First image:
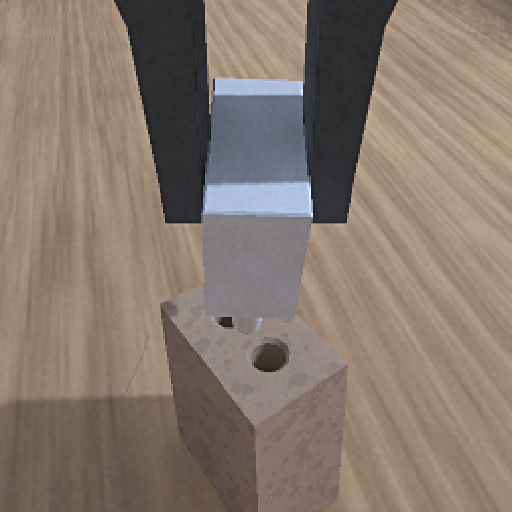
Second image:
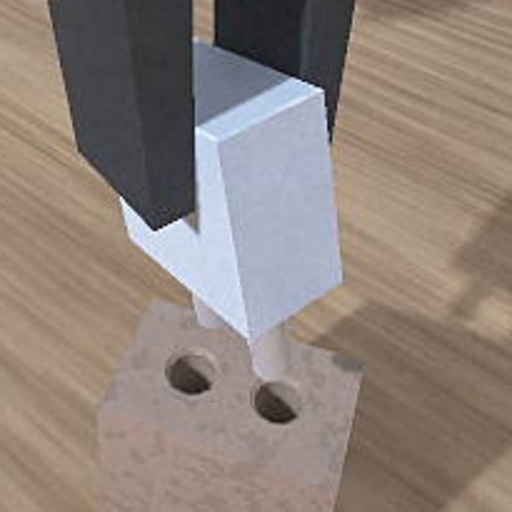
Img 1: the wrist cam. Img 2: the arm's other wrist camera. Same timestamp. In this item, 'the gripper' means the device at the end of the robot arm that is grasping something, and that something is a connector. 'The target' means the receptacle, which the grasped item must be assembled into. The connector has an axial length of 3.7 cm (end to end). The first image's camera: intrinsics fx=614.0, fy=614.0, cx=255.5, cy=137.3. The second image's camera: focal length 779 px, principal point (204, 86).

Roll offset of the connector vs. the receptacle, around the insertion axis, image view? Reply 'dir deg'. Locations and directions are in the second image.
cw 35.3
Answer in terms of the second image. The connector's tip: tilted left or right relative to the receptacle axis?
right
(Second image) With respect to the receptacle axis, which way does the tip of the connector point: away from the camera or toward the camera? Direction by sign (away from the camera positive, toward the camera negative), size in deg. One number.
-7.1
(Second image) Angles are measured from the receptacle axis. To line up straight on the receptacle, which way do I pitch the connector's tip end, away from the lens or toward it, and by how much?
Away from the lens, 7.1°
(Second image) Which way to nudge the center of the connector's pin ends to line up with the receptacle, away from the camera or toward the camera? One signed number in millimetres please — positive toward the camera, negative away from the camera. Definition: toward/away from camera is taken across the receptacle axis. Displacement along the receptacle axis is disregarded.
-0.6
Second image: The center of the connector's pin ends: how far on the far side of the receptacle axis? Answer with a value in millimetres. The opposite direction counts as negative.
-0.6
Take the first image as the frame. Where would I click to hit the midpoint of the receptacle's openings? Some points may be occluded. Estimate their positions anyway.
(248, 332)
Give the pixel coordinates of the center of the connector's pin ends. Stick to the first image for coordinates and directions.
(247, 289)
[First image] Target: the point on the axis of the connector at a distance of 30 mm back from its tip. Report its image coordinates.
(255, 173)
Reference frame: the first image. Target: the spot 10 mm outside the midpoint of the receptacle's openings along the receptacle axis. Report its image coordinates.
(246, 292)
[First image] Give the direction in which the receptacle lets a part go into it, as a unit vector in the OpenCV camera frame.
[0.03, 0.86, 0.52]
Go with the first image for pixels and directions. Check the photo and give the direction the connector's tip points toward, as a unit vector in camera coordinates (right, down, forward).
[-0.05, 0.71, 0.70]
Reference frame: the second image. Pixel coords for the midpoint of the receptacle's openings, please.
(235, 384)
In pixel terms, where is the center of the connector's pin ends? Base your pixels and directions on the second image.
(242, 339)
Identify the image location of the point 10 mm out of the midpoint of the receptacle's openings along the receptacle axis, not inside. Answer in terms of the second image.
(240, 336)
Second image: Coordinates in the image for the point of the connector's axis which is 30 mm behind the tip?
(206, 134)
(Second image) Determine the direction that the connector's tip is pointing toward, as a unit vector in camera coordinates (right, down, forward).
[0.15, 0.89, 0.43]
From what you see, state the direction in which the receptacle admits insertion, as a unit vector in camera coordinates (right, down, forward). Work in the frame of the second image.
[-0.04, 0.83, 0.56]
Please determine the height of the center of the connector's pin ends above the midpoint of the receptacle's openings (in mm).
10.1 mm
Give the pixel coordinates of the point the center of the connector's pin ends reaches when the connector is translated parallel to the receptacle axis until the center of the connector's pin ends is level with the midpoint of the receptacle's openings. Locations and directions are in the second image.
(237, 388)
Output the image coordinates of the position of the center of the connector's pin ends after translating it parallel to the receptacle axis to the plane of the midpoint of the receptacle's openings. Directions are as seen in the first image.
(249, 329)
